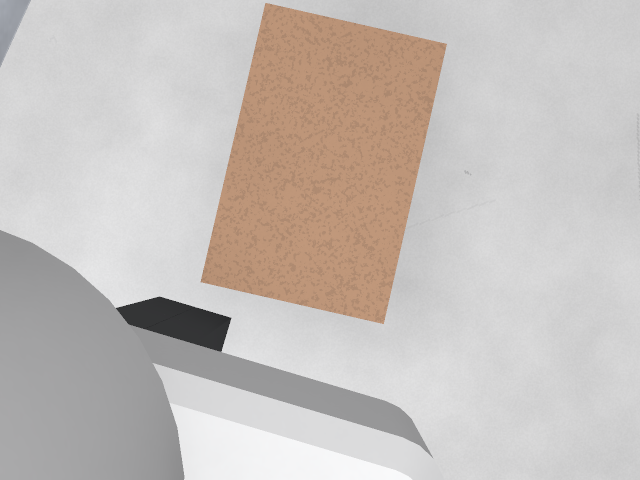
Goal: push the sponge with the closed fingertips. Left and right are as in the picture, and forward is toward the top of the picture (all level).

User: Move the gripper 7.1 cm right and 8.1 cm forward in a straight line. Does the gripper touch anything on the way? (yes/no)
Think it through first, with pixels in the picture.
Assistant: Path of the gripper's tip: (189, 329) to (381, 112)
Height above the table: 1.3 cm to 1.3 cm
After 1.2 cm, a finger hits the sponge at (207, 280).
Answer: yes
